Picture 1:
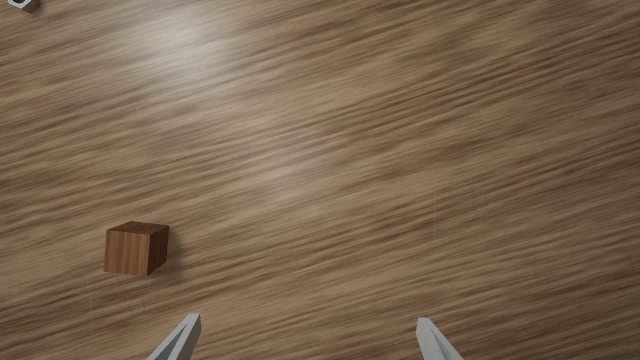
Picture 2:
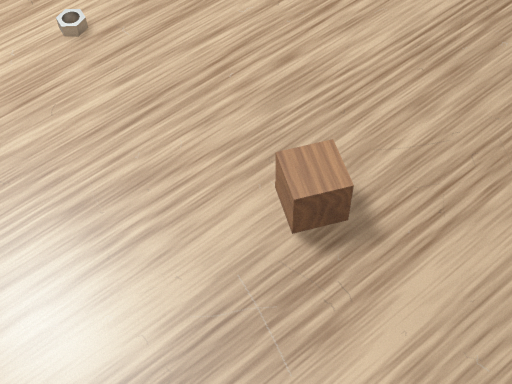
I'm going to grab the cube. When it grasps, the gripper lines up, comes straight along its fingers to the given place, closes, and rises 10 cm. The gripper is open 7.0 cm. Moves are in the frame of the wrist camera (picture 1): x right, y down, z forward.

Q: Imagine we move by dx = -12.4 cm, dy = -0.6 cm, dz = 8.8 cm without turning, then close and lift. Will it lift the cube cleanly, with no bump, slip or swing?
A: Yes

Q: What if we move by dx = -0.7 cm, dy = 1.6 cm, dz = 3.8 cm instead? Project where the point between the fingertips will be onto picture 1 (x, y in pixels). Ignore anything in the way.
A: [295, 320]

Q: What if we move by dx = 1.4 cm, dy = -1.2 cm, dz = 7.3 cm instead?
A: [339, 242]

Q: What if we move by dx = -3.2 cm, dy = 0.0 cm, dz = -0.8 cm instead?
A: [200, 336]

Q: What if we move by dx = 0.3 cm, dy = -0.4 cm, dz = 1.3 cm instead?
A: [320, 297]

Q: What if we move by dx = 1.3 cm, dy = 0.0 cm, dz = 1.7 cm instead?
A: [346, 303]

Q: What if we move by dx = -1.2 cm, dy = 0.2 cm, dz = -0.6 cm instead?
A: [271, 339]
